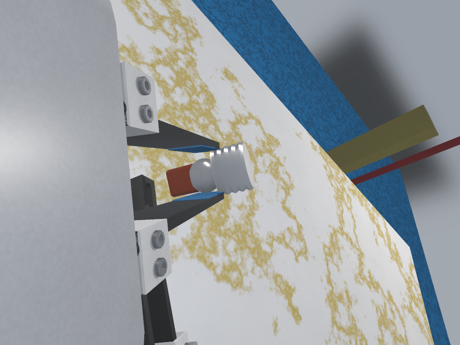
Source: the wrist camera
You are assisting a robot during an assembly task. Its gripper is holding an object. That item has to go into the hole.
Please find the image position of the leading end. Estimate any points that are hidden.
(170, 183)
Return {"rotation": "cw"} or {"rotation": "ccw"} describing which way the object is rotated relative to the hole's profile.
{"rotation": "ccw"}
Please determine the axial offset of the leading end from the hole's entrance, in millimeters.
13.4 mm
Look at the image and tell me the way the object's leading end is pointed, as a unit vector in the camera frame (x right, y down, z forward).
[-0.90, 0.21, 0.38]
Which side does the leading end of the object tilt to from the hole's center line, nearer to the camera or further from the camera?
further
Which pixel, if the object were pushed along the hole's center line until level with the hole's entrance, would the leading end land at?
(153, 190)
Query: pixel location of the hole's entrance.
(150, 195)
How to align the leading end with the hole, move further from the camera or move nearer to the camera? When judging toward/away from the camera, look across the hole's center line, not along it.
nearer
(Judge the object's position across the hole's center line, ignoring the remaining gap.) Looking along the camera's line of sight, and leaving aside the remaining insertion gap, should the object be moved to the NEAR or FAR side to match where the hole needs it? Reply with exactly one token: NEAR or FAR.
NEAR
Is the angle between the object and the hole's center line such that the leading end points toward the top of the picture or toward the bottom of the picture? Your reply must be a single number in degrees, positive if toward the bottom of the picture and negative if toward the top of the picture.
-7
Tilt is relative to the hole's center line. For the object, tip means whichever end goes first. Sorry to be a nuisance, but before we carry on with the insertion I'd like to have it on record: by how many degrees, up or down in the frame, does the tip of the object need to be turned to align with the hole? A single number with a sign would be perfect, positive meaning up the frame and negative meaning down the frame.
-7°
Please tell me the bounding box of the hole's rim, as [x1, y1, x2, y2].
[146, 182, 153, 209]
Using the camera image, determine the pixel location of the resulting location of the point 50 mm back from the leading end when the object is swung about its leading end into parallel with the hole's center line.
(238, 157)
